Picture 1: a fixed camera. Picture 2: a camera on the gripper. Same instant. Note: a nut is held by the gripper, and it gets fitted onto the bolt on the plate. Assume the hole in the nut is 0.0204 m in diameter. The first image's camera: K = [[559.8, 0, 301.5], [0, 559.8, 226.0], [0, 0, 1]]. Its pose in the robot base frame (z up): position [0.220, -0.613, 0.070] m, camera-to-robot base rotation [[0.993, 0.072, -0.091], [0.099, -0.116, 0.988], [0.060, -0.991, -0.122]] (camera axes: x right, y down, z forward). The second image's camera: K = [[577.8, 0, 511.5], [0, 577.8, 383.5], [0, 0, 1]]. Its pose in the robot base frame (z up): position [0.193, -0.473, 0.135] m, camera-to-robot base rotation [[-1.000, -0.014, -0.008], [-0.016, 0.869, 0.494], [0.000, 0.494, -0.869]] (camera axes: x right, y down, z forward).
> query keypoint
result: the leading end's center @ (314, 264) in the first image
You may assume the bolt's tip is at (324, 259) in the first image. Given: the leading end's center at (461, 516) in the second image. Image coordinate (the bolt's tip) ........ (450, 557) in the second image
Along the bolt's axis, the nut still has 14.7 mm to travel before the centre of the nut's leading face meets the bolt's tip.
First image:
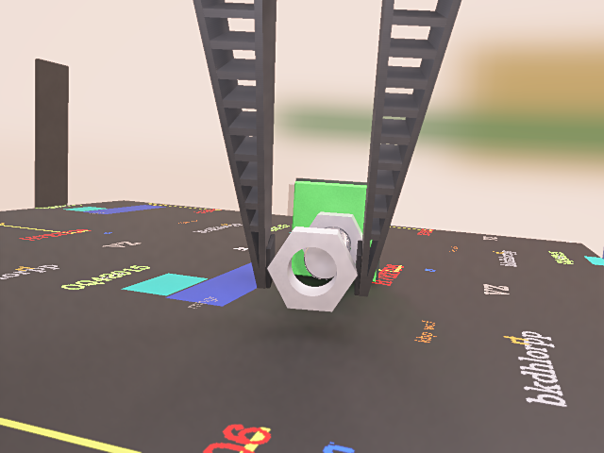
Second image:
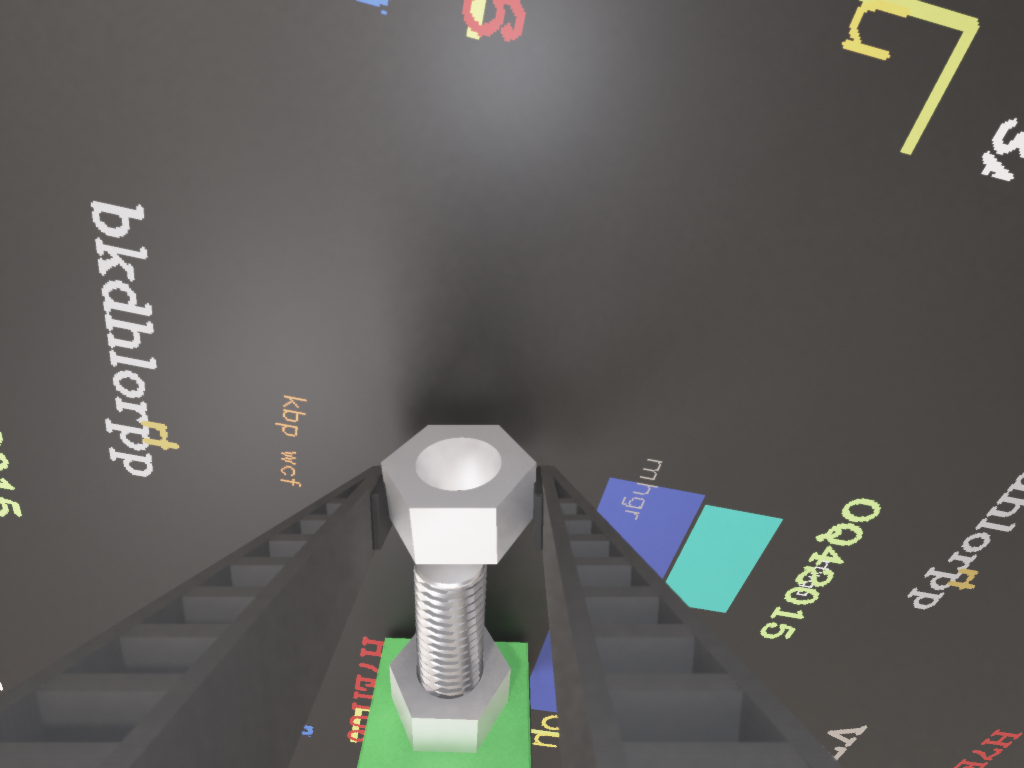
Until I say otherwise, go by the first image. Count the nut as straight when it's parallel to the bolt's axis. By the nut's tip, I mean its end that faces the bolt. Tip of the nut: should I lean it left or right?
Right.
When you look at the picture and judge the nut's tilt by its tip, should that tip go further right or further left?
The tip should go further right.
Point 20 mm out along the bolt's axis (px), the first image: (319, 267)
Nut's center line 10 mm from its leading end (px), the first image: (313, 268)
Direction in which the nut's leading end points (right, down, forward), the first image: [0.08, -0.11, 0.99]
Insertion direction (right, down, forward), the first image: [0.14, -0.11, 0.98]
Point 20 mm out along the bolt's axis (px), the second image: (450, 499)
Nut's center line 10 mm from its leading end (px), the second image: (459, 485)
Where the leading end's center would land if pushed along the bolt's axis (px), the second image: (461, 558)
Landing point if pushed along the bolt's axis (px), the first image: (318, 258)
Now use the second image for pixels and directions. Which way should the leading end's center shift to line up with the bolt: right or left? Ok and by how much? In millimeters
2.8 mm left
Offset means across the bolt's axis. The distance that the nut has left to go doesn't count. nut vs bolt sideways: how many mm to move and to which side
2.8 mm, left
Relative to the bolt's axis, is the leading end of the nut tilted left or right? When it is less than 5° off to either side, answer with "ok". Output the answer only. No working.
ok
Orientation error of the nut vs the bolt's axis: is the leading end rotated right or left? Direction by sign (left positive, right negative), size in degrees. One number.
-3
